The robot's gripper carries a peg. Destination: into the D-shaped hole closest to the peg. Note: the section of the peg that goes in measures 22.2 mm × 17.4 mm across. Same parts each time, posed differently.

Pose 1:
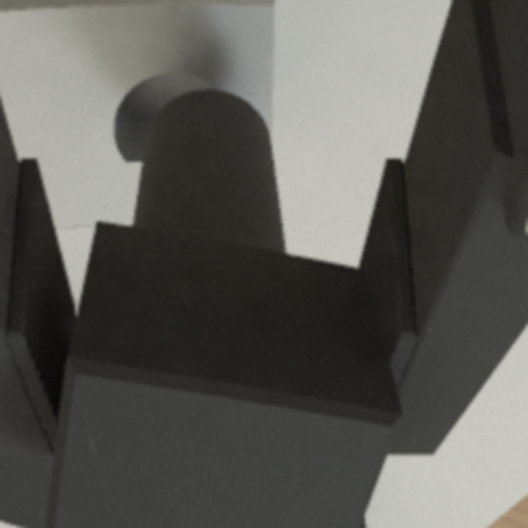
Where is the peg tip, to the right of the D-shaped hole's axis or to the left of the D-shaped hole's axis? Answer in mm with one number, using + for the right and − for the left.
6

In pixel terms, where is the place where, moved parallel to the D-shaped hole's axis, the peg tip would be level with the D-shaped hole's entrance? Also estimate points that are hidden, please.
(208, 123)

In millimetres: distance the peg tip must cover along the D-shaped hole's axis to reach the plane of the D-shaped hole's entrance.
12 mm

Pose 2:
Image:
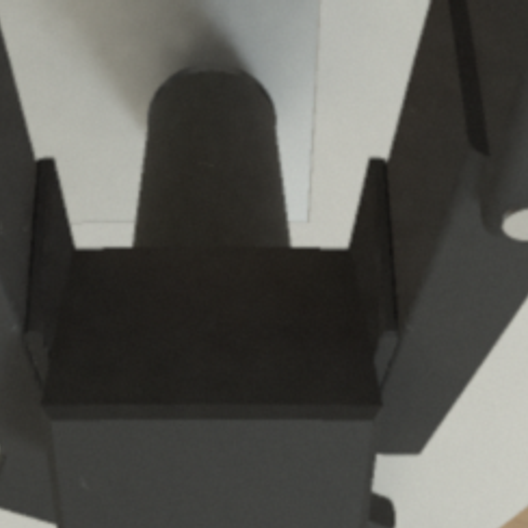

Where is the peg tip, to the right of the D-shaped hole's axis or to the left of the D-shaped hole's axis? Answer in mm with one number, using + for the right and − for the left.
0

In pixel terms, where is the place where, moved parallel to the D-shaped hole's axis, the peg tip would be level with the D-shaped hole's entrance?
(211, 122)

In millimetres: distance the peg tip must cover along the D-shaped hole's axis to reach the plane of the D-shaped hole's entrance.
2 mm

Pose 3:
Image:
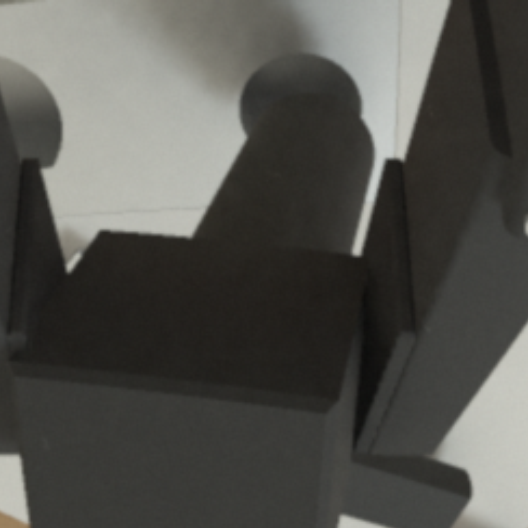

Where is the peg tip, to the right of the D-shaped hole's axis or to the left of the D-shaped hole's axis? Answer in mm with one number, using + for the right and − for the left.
1

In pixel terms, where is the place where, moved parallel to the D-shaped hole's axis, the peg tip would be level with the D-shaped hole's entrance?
(307, 121)

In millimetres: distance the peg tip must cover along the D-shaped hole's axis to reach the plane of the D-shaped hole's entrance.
13 mm

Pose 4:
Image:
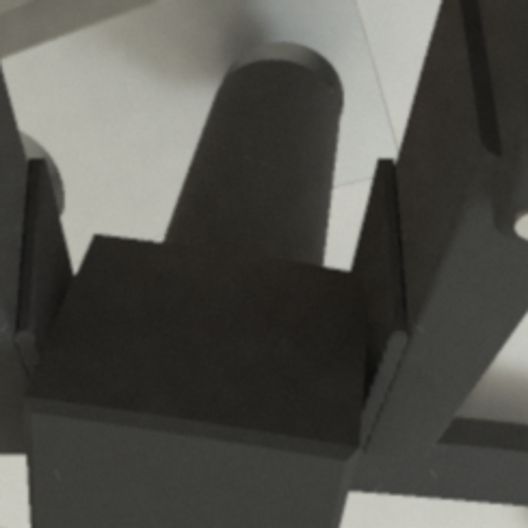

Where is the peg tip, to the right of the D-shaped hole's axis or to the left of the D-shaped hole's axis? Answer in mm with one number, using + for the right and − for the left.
-1

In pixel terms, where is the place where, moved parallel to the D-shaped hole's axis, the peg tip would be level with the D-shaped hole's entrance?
(273, 93)

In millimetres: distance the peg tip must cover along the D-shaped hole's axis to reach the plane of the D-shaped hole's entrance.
12 mm

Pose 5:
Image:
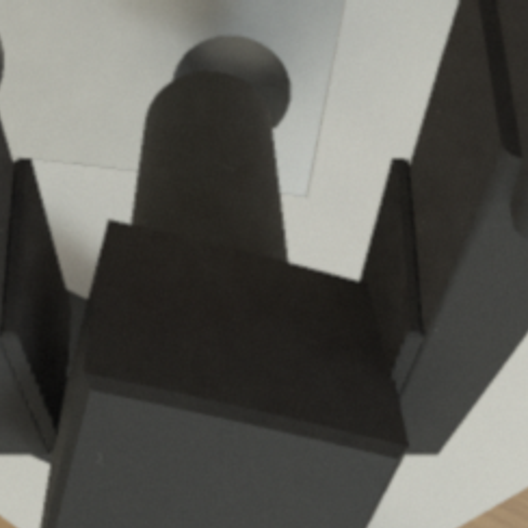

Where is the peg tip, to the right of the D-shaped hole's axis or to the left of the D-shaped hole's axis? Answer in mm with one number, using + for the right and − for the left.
-2

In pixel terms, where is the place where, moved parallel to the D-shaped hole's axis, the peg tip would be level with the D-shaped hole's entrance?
(218, 88)

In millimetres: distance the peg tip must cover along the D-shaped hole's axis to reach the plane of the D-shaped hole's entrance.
20 mm

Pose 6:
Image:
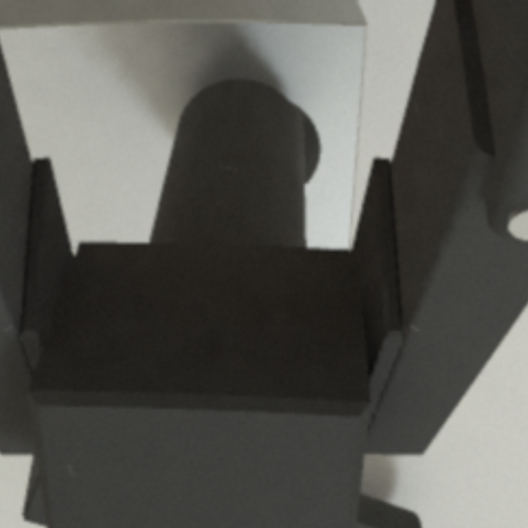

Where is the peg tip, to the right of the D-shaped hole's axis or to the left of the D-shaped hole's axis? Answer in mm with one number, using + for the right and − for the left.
-3

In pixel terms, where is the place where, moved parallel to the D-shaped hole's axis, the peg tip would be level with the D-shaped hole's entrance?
(240, 129)

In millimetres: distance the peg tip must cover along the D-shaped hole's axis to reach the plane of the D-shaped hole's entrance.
3 mm

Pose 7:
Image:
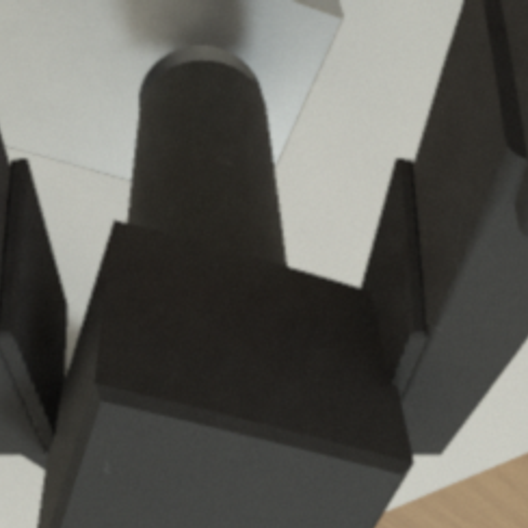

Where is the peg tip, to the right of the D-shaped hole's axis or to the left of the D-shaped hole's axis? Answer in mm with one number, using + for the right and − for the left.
1

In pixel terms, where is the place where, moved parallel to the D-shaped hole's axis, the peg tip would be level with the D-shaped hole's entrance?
(204, 90)

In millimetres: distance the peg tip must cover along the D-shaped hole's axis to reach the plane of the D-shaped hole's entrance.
12 mm

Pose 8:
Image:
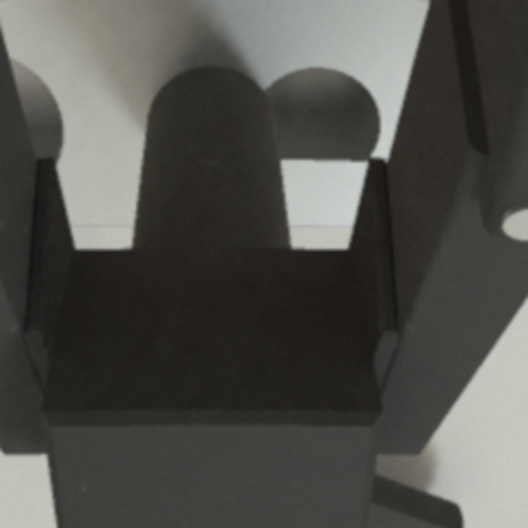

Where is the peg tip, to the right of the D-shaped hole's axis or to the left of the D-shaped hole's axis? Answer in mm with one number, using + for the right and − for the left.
-18

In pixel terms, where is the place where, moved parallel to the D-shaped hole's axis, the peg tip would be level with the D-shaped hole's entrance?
(211, 121)

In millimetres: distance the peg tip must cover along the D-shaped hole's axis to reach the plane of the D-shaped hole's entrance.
1 mm
